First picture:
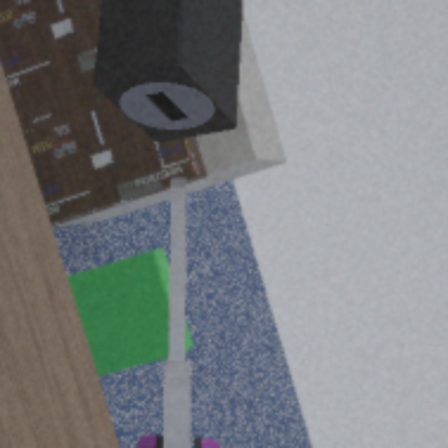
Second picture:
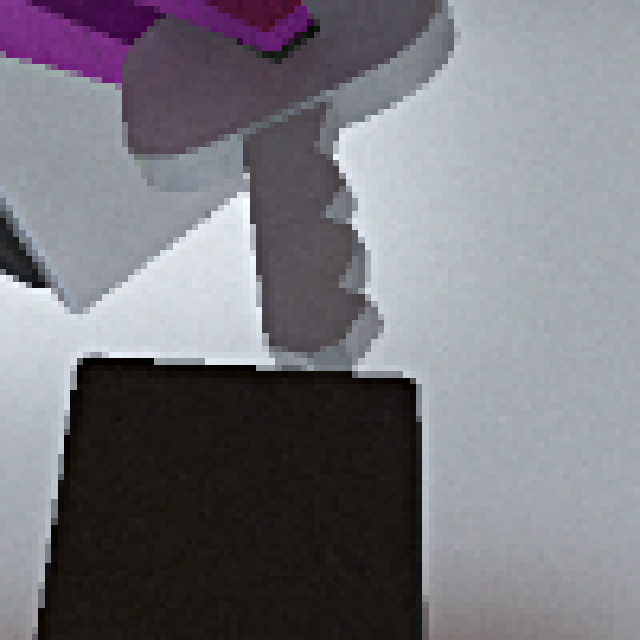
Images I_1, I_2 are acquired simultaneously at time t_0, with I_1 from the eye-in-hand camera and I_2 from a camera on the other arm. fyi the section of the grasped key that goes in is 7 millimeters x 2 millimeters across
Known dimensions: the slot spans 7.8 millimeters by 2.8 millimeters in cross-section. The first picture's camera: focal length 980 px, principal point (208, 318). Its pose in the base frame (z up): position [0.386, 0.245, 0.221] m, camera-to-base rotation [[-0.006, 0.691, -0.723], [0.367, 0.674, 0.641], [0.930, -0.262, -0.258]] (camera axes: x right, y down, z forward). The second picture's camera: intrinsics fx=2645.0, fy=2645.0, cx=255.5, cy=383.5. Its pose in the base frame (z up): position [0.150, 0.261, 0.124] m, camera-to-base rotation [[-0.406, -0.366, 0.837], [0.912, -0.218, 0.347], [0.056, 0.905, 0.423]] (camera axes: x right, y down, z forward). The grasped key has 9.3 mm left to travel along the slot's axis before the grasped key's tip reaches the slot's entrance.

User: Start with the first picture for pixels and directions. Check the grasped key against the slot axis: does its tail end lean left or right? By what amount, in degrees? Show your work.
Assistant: Tip at (178, 181)
30 mm back along its center line: (176, 384)
If it were straight, that would be at (163, 392)
The difference has a component of 12.2 px right
At about 7.81 px/mm, that's 12.2 / 7.81 = 1.6 mm
Its tail end leans asin(1.6 / 30) = 3° that way, so its tip points left
Answer: right, 3°

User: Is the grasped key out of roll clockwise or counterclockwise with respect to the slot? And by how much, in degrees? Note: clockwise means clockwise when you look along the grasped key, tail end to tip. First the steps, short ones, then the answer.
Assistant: Across its tip, its midline runs from (171, 181) to (185, 182)
Matched to the slot, that would run from (172, 183) to (184, 180)
So it's rolled about 28° clockwise
Answer: clockwise, 28°

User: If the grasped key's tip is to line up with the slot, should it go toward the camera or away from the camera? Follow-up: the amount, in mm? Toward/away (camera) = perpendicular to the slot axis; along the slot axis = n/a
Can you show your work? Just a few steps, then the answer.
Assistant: The first picture: tip at (178, 181), slot at (167, 106)
The second picture: tip at (331, 361), slot at (242, 462)
Let g be the gap along the axis, d the offset away from the first picture's camera, and s the offset to the right in the first picture
s ≈ 2.3 mm
In the first picture it looks 10.1 mm out along the axis: 0.88 g + 0.48 d = 10.1
In the second picture it looks 4.7 mm across the axis (right is positive): 0.87 d + 0.5 s = 4.7
Solving: g = 9.3 mm, d = 4.1 mm
Answer: toward, 4.1 mm

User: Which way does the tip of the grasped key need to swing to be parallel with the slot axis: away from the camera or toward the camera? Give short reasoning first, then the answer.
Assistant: If it were straight, the grasped key would be seen about 66° from end-on
It's seen about 58° from end-on
Its tail end leans 66 - 58 = 8° toward the camera, so its tip points away from the camera
Answer: toward
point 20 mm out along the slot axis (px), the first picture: (156, 242)
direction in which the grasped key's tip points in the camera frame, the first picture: [0.00, -0.91, 0.41]
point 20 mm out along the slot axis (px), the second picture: (256, 247)
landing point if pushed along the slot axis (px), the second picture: (329, 467)
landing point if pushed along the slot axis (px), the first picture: (182, 122)
